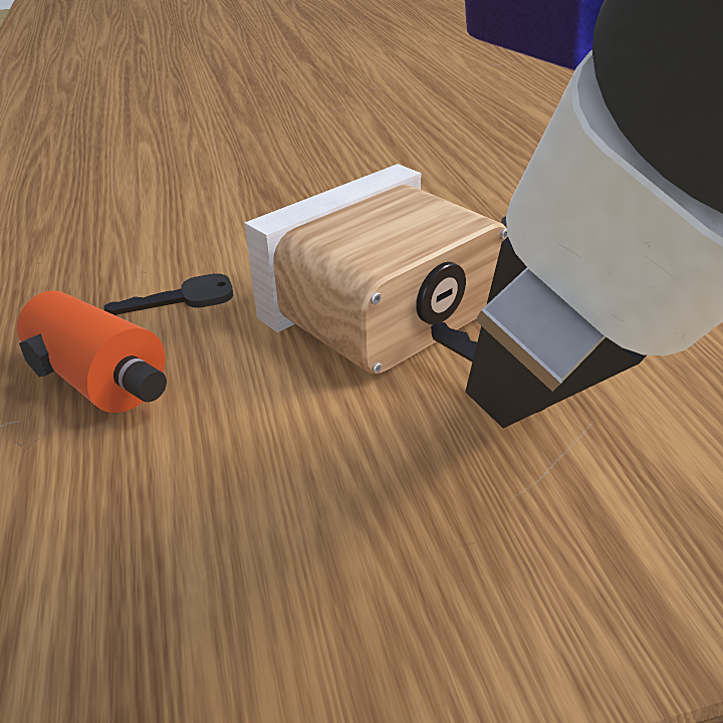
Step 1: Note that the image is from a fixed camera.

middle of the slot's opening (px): (444, 295)
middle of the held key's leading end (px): (433, 326)
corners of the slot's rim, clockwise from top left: (436, 296), (452, 287), (452, 294), (436, 302)
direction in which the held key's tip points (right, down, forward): [-0.66, -0.44, 0.61]
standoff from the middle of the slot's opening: 2.8 mm
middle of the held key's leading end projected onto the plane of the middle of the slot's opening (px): (428, 323)
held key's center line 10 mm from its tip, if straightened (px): (453, 338)
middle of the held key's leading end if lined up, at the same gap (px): (449, 298)
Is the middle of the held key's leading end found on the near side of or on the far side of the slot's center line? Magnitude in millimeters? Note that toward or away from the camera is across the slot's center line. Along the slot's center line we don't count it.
0.2 mm to the near side
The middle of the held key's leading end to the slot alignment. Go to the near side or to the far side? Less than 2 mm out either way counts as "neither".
neither
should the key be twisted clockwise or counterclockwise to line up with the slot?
clockwise
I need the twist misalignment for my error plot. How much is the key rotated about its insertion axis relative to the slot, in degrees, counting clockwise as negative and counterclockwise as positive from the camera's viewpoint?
22°
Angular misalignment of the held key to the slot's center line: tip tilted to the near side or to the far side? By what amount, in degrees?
0°
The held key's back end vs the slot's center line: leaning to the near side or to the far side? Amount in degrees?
0°
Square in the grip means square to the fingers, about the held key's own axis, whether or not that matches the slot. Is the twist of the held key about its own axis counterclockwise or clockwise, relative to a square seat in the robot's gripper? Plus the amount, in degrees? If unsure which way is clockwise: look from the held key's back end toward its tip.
5° counterclockwise
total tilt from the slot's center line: 0°
